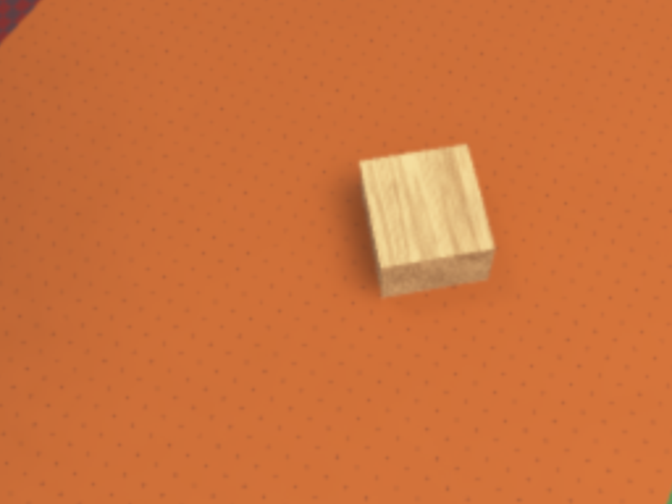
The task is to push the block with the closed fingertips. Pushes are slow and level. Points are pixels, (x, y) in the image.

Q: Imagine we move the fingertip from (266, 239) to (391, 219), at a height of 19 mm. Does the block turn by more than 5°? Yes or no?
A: No
